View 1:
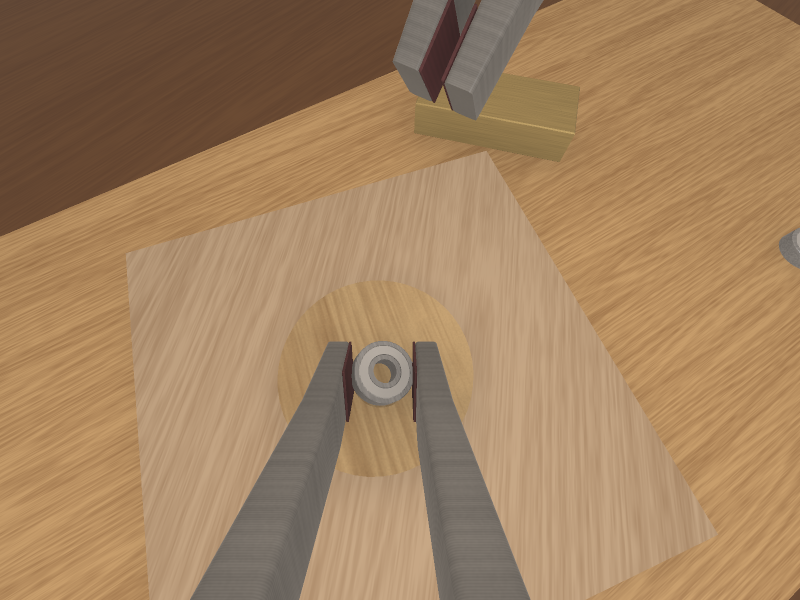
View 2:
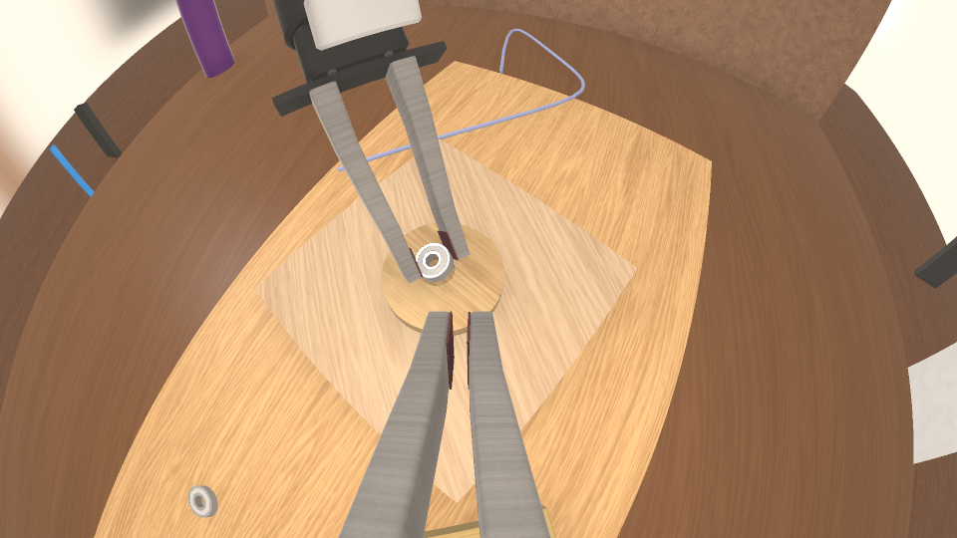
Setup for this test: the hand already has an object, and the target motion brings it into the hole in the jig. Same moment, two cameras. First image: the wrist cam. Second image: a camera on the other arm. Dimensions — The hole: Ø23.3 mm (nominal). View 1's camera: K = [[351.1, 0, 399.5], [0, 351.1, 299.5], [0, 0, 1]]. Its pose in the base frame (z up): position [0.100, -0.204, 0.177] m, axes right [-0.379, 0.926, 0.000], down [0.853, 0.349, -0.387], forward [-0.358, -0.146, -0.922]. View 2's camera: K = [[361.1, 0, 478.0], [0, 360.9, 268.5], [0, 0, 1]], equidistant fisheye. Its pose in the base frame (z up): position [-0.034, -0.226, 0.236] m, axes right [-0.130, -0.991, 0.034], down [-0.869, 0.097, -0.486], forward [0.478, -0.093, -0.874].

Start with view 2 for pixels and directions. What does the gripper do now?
Swing the object's top 17 deg to the right and 6 deg away from the viewer, pivoting on its leading end. Then push it straight in.

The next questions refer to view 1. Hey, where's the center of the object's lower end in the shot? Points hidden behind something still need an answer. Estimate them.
[380, 374]

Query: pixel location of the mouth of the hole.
[381, 377]

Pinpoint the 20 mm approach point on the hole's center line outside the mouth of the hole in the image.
[378, 367]

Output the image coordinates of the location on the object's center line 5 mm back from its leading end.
[383, 372]

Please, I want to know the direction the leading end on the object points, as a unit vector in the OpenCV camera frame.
[-0.31, 0.37, 0.88]

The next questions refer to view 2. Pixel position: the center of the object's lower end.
[436, 264]

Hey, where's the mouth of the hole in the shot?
[436, 269]

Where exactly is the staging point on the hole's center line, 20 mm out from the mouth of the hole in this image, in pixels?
[434, 253]

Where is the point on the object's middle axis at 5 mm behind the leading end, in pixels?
[433, 261]

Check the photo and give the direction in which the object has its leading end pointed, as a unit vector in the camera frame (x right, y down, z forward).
[0.23, 0.33, 0.92]

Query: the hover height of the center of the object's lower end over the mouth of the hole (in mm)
6 mm

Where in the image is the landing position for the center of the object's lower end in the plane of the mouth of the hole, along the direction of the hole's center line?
[436, 269]

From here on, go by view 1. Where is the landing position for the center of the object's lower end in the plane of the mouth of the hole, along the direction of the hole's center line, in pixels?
[380, 377]
